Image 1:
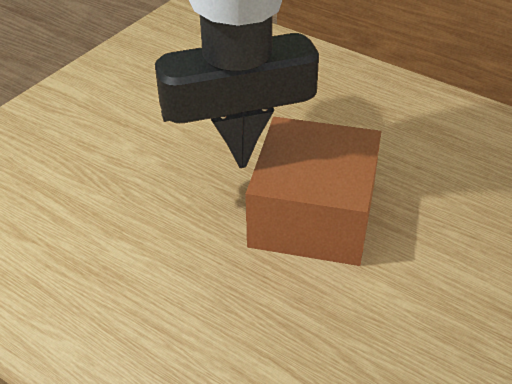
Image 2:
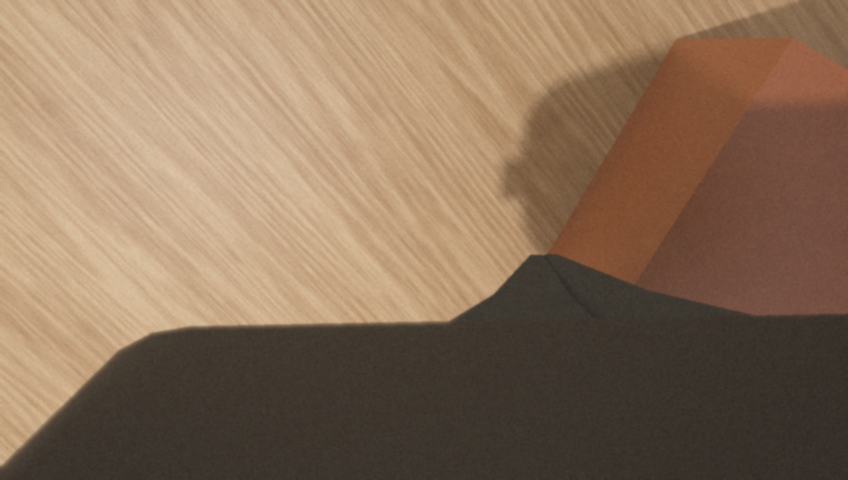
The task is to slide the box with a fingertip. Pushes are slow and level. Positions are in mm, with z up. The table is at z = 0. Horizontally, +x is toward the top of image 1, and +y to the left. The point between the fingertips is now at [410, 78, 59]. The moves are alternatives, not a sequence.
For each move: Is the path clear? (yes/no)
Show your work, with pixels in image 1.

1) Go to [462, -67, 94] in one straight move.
Path of the gripper's tip: [240, 163] to [404, 93]
Height above the table: 59 mm to 94 mm
After 10 mm, a finger hits the box at [257, 160].
Answer: no

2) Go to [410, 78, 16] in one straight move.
Path of the gripper's tip: [240, 163] to [241, 199]
Height above the table: 59 mm to 16 mm
After 22 mm, a finger hits the box at [256, 162].
Answer: no

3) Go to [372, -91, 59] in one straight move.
Path of the gripper's tip: [240, 163] to [444, 192]
Height above the table: 59 mm to 59 mm
After 7 mm, a finger hits the box at [256, 164].
Answer: no
